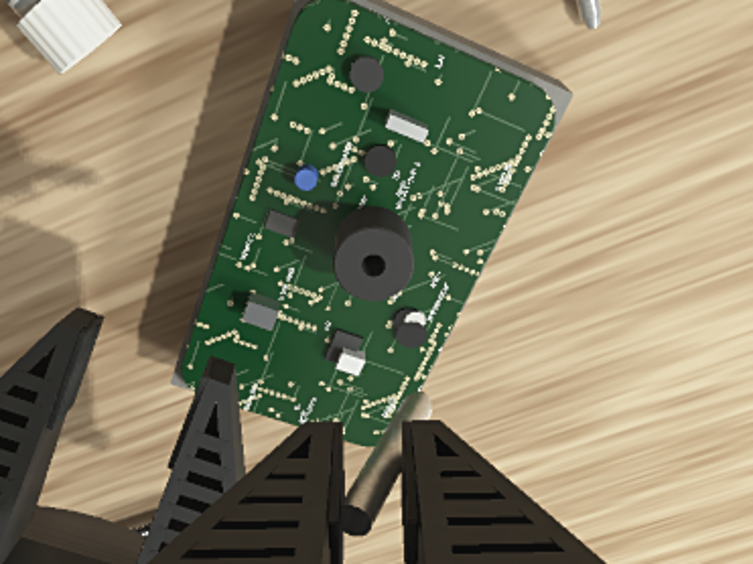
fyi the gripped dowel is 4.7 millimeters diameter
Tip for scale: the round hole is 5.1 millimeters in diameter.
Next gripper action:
Swing the gripped dowel's back end 19° right and 4° away from the camera, pivoting on its tip. Shift the gripped dowel 7 mm left. Then slide it straight in.
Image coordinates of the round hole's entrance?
(373, 265)
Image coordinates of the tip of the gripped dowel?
(421, 399)
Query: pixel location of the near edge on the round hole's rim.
(372, 254)
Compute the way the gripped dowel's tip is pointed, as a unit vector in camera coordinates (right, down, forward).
[0.30, -0.44, 0.85]
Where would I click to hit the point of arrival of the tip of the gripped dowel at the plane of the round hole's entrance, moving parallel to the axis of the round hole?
(406, 261)
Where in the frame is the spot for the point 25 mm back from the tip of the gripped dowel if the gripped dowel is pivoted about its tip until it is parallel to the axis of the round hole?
(434, 511)
